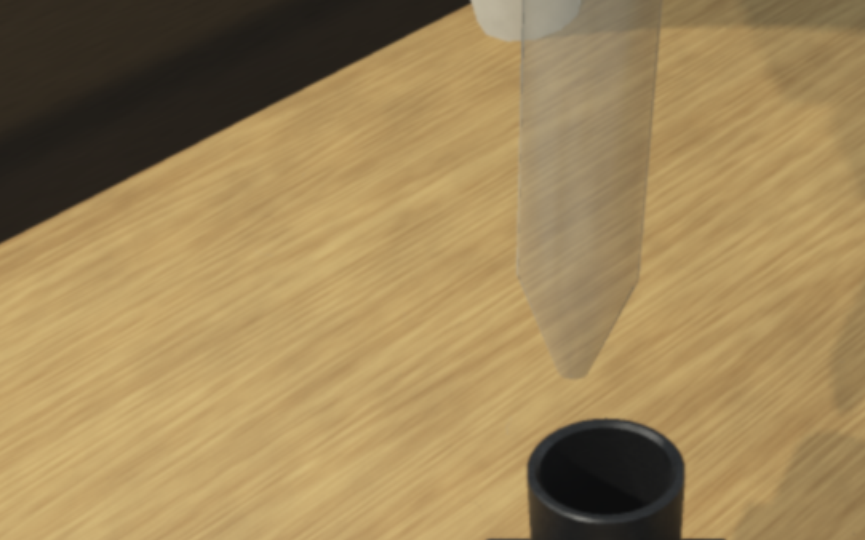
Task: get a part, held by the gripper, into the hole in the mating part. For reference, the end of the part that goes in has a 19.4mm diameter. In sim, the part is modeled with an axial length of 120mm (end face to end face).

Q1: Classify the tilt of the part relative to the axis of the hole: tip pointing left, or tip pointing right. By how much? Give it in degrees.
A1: 4 deg left
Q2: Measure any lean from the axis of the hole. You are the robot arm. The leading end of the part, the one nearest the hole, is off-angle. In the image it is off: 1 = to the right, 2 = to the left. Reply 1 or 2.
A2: 2
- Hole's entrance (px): [605, 464]
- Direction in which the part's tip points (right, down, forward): [-0.06, 0.93, 0.37]
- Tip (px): [572, 372]
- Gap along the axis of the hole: 17 mm
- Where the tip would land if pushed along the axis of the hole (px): [574, 454]
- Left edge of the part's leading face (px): [558, 372]
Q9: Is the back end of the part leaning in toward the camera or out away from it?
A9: away
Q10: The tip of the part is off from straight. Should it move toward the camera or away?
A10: away
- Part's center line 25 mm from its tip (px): [580, 227]
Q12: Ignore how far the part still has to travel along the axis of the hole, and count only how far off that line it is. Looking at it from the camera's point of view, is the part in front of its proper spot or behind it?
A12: behind
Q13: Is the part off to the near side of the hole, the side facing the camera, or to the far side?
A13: far
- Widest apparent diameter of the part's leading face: 29 px
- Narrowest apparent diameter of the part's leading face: 13 px
